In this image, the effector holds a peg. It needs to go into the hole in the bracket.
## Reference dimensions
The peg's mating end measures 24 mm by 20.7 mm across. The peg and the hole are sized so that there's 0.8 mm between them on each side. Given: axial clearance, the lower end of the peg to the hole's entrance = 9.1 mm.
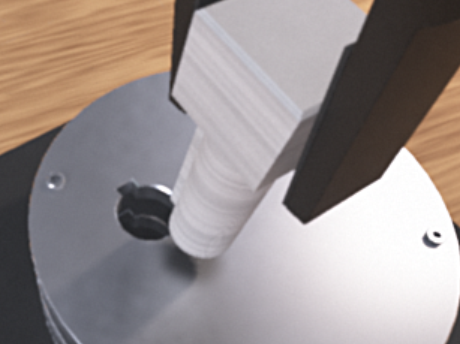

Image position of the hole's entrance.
[148, 211]
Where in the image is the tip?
[201, 228]
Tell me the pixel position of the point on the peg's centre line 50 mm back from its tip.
[254, 130]
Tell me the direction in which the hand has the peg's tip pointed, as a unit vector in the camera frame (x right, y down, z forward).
[-0.07, 0.46, 0.88]
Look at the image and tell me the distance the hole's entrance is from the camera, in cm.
17.7 cm
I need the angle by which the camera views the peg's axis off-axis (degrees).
31°
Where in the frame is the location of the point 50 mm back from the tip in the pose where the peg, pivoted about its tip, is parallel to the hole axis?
[239, 116]
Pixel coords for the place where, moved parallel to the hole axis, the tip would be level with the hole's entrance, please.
[196, 243]
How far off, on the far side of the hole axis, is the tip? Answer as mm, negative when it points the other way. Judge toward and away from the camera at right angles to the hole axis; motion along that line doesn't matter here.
-7.8
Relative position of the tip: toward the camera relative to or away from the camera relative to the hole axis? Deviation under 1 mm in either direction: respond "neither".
Toward
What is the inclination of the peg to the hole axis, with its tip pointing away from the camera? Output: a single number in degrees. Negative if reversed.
4
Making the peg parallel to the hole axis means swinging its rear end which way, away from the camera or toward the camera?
Away
